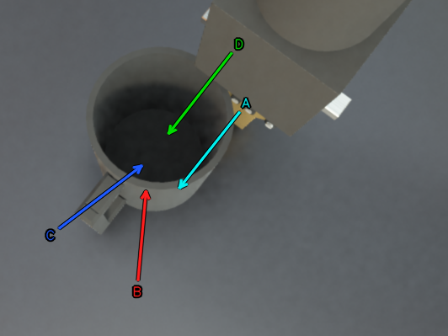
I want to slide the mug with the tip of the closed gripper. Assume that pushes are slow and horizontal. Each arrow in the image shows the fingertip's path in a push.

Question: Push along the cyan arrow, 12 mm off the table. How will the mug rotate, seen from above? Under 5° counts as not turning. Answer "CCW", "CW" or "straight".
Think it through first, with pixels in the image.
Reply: The push goes from (239, 112) to (179, 187).
In the image, it goes mostly down.
The center of mass is at (149, 150). Projected to the push's height, it's at (148, 161).
The push's line passes right of the center of mass.
Pushing down, right of the center of mass, turns it clockwise.
Answer: CW
